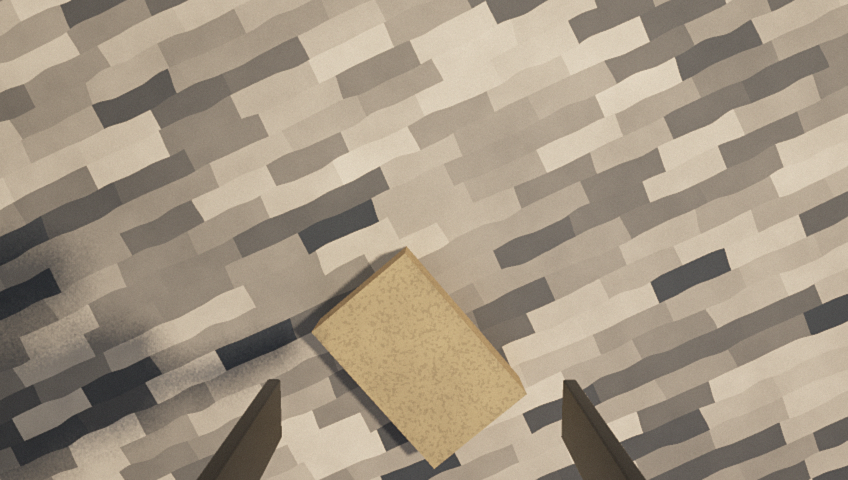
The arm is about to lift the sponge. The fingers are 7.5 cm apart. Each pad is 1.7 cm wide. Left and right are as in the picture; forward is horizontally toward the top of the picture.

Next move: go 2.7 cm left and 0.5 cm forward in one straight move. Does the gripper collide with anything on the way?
No
